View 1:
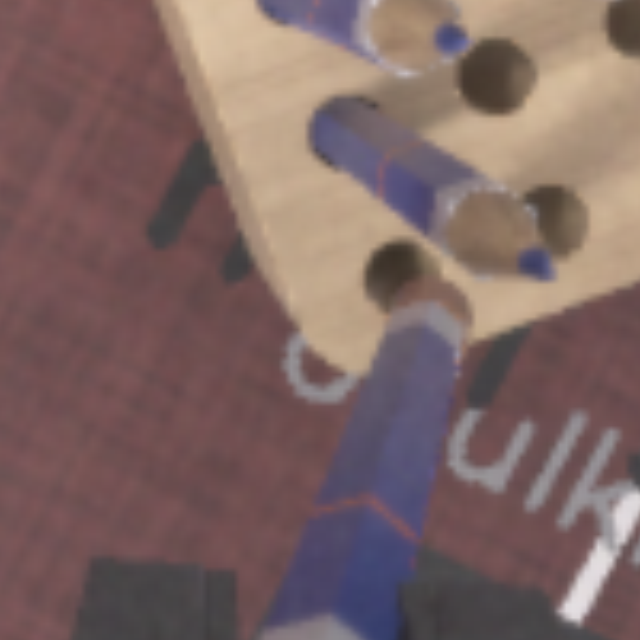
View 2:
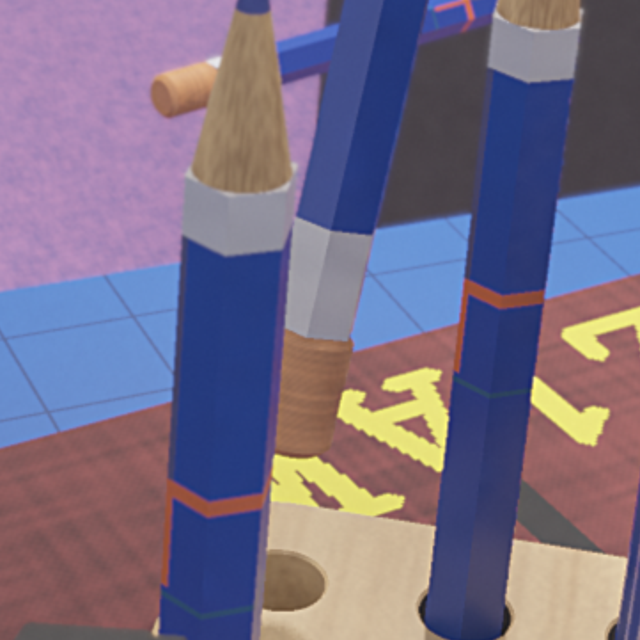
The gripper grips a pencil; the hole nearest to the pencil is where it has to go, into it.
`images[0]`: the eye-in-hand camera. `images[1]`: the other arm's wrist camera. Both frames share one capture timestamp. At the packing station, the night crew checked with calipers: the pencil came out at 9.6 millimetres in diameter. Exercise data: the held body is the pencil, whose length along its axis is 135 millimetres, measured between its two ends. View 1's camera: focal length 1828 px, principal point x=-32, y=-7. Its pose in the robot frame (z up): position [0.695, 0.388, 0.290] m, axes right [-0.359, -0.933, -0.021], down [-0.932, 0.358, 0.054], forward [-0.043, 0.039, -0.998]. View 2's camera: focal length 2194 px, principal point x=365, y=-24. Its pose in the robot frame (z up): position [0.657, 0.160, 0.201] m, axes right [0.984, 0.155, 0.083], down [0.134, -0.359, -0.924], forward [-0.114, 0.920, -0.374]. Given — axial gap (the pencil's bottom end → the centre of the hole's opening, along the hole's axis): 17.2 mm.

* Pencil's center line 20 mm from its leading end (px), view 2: x=326, y=267
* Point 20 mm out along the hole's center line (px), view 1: x=438, y=312
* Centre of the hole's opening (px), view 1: x=403, y=278

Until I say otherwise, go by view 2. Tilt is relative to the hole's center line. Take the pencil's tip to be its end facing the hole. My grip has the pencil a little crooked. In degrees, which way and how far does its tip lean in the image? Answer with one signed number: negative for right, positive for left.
8°

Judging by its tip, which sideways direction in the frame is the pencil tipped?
Left
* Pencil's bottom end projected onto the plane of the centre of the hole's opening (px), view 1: x=402, y=283
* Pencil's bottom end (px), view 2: x=285, y=445
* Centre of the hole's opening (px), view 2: x=279, y=580
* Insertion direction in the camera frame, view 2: [-0.08, 0.92, 0.37]

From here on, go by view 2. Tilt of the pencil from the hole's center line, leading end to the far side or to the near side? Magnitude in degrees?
15 degrees to the near side

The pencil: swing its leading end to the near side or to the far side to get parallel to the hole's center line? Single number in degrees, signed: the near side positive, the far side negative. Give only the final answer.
-15
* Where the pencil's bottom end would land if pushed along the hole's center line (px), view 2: x=274, y=577

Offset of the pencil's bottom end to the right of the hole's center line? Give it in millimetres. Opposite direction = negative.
-0.6
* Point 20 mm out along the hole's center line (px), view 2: x=292, y=425
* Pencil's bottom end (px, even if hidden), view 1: x=432, y=313
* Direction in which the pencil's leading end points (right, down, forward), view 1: [0.31, -0.05, 0.95]
